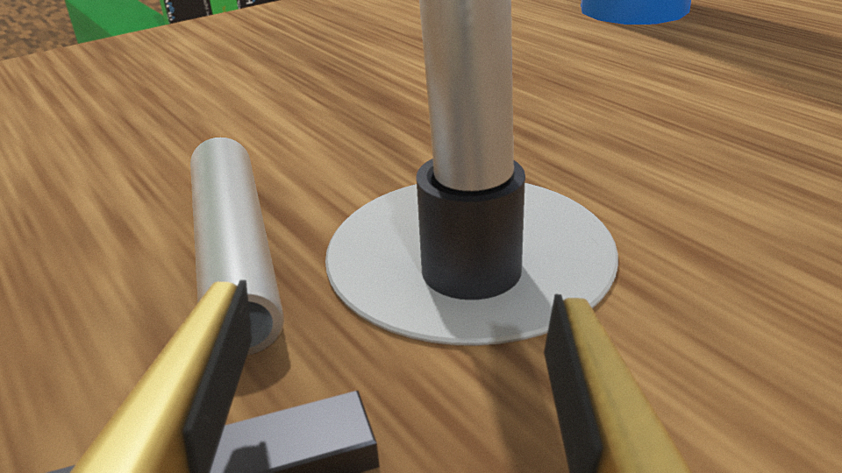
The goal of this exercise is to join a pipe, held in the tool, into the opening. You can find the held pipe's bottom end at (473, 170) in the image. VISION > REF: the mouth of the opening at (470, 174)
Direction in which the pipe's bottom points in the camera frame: [0.09, 0.82, 0.56]
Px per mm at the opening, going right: 3.8
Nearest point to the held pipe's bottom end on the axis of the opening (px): (470, 163)
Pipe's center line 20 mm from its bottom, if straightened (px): (473, 96)
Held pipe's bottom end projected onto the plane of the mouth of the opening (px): (473, 181)

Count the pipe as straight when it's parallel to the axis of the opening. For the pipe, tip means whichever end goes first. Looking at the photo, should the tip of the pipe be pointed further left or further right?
It should be pointed further left.

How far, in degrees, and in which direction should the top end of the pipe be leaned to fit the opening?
2° to the right

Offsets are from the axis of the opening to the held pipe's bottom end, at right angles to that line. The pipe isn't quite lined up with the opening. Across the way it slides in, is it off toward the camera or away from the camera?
toward

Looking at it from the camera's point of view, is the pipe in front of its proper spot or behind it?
front
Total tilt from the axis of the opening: 3°
